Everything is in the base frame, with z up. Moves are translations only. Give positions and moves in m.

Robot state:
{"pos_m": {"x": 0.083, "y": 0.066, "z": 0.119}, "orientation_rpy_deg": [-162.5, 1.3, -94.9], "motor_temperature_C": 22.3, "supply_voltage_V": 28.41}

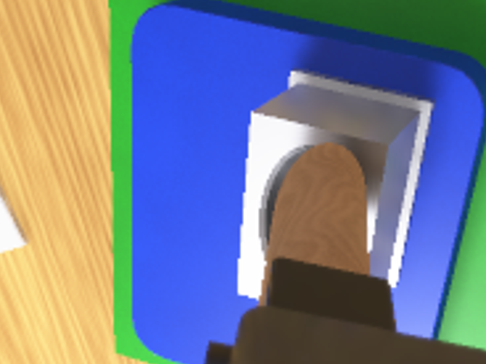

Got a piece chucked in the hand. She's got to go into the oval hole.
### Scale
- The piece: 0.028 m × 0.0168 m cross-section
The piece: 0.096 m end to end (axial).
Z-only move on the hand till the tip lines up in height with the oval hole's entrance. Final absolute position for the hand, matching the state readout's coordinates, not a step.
{"x": 0.083, "y": 0.066, "z": 0.114}
